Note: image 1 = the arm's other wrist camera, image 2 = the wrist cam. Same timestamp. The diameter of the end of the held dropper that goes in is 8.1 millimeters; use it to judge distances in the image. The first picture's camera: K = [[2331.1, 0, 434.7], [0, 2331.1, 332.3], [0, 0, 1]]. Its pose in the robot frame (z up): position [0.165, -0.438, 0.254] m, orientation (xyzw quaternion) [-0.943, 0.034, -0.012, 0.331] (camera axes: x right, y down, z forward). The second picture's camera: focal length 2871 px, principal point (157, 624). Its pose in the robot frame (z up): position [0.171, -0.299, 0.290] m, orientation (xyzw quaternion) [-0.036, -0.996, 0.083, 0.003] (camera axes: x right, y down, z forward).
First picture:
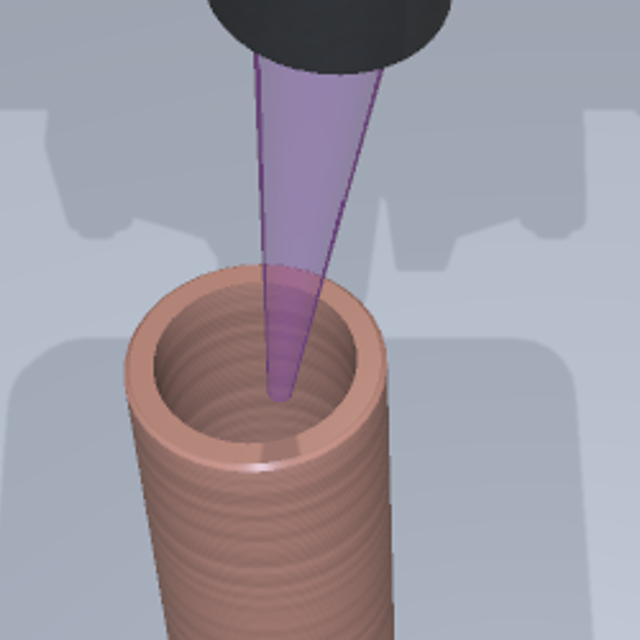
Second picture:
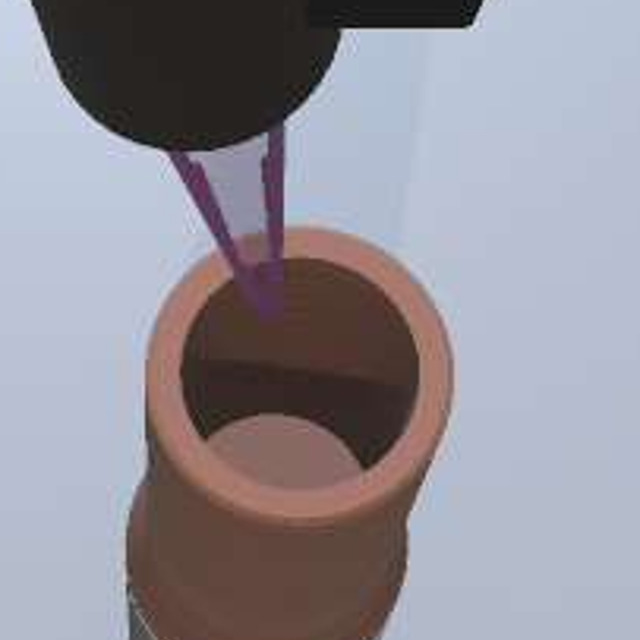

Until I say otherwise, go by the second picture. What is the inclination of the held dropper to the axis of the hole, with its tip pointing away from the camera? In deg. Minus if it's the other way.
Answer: -2

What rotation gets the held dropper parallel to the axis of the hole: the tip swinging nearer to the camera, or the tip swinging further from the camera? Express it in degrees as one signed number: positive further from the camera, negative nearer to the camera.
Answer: +2

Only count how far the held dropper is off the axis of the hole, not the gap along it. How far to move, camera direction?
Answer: 3.3 mm toward the camera.

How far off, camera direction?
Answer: 3.3 mm too far from the camera.

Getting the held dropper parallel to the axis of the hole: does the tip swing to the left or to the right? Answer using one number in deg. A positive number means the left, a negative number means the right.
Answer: +7

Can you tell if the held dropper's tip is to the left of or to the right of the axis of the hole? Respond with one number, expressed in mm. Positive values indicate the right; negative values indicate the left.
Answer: -2.5

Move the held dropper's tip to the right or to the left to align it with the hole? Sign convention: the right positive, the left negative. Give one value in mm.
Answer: +2.5
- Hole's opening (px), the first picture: (255, 360)
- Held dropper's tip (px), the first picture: (279, 392)
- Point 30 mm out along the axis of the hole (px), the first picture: (223, 40)
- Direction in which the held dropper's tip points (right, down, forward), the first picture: [-0.12, 0.57, 0.81]
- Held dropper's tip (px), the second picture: (267, 305)
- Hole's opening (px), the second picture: (299, 372)
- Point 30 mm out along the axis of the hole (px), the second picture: (331, 212)
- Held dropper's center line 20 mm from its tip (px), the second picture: (235, 174)
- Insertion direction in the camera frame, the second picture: [0.00, 0.17, 0.99]
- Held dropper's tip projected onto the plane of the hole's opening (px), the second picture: (266, 311)
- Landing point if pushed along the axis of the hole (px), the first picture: (280, 404)

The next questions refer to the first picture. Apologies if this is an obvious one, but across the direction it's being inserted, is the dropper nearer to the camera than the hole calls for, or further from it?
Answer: nearer

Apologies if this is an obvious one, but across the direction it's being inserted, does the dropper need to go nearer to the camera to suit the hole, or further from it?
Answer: further
